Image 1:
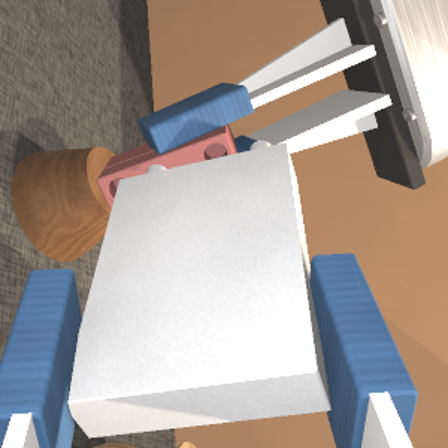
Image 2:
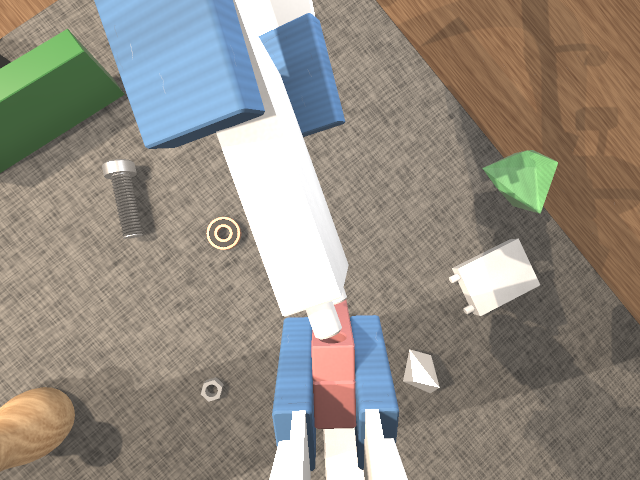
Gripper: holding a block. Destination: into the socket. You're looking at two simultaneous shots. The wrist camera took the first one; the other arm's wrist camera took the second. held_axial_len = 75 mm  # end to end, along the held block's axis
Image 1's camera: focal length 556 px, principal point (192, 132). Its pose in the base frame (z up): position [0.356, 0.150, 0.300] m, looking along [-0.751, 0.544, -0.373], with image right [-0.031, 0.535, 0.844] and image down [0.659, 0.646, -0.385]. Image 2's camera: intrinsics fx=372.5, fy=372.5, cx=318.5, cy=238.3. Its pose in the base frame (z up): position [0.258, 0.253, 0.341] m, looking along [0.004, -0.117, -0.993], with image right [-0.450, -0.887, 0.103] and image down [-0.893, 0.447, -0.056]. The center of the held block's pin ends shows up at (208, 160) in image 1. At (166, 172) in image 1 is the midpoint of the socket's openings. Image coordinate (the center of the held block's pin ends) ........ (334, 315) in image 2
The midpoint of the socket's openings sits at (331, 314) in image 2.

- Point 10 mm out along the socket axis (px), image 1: (163, 183)
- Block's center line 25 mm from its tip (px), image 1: (204, 218)
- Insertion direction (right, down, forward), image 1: [0.05, -0.25, 0.97]
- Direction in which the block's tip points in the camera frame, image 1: [0.06, -0.56, 0.82]
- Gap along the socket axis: 5.3 mm
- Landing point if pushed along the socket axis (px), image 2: (334, 333)
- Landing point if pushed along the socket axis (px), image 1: (208, 155)

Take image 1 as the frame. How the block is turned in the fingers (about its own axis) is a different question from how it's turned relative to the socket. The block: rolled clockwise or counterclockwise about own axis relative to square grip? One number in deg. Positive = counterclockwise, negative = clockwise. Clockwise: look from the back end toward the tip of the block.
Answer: 16

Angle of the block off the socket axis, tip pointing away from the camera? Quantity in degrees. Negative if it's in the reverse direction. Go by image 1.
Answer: -19

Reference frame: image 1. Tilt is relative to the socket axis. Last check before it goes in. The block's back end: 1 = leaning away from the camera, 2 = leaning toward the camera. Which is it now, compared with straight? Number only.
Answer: 1

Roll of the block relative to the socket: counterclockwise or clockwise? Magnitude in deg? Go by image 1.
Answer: 4 degrees clockwise

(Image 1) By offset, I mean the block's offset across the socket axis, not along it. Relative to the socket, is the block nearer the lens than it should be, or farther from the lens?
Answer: Nearer

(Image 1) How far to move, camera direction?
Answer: 7.9 mm away from the camera.

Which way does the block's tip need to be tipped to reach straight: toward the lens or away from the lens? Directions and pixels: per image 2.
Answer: Away from the lens, by 8°.
